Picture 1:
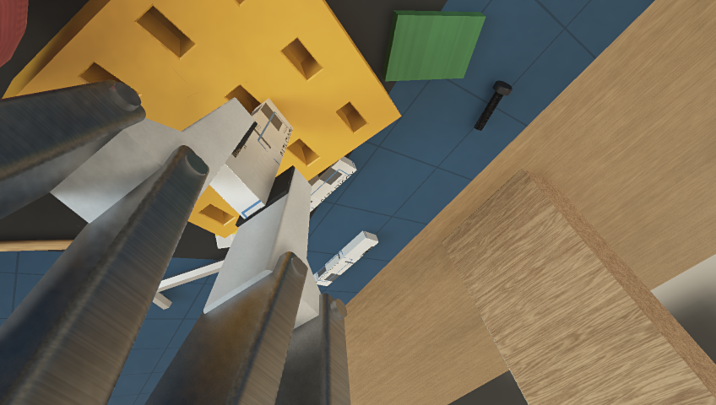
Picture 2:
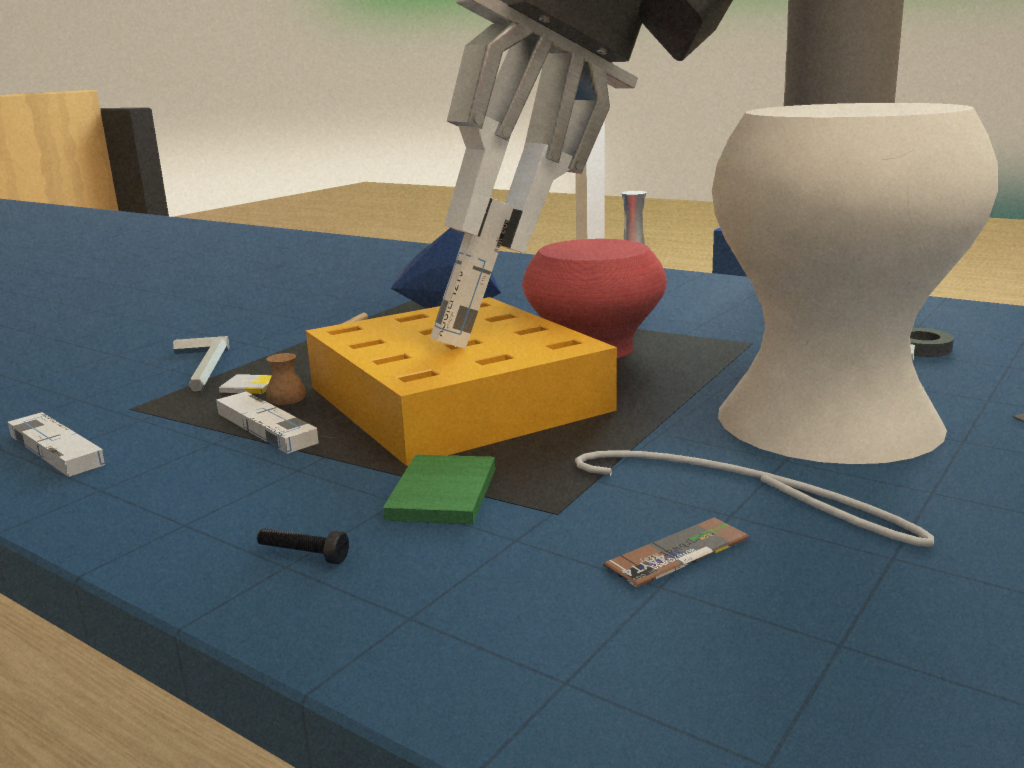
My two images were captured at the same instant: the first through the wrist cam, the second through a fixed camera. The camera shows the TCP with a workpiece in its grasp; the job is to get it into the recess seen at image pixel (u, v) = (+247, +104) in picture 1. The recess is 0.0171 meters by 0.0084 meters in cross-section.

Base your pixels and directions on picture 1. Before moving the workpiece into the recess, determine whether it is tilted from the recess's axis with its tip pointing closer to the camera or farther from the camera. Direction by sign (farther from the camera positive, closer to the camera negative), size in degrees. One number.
21.2
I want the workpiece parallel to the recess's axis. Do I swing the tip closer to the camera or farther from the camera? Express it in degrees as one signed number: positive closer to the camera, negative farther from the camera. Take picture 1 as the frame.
21.2
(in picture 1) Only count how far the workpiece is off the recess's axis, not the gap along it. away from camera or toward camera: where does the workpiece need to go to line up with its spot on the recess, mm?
toward camera, 6.7 mm
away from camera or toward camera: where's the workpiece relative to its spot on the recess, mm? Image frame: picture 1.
away from camera, 6.7 mm
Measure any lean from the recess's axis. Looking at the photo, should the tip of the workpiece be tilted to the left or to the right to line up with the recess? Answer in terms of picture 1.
To the left.
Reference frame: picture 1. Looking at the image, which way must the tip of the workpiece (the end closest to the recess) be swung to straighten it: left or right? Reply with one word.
left
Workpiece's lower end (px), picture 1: [274, 118]
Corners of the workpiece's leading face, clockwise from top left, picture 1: [255, 108], [268, 98], [293, 128], [280, 137]
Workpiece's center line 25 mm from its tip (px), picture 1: [264, 136]
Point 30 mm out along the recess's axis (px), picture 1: [255, 148]
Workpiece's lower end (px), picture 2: [447, 343]
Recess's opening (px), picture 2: [463, 343]
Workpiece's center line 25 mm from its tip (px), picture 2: [464, 294]
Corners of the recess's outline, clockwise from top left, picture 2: [444, 345], [474, 338], [482, 342], [452, 349]
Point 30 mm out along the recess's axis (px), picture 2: [460, 285]
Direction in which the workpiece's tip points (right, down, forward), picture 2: [-0.33, 0.94, 0.11]
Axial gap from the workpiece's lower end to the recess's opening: 3.6 mm
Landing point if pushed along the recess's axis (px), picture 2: [448, 350]
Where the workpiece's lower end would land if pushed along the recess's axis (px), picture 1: [273, 113]
